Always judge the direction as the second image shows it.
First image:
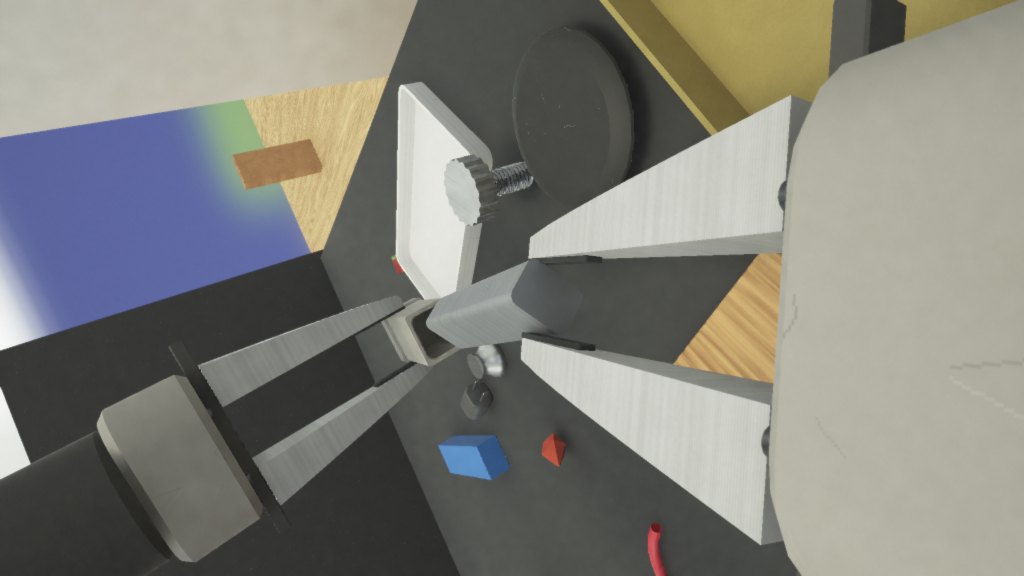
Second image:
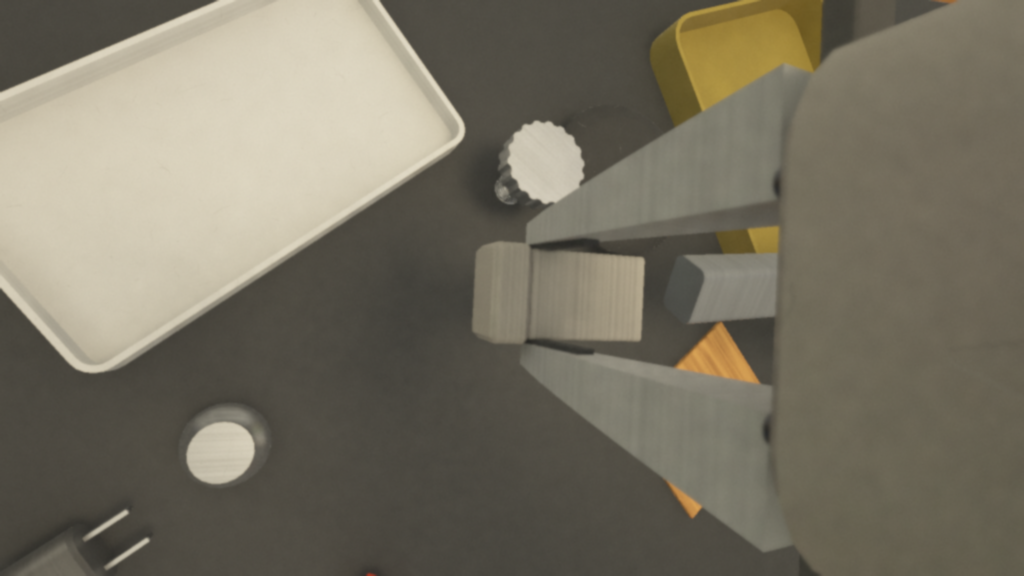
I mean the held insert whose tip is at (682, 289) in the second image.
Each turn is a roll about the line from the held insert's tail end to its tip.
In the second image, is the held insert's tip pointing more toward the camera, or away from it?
toward

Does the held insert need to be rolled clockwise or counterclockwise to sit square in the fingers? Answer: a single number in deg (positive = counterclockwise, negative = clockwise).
-29
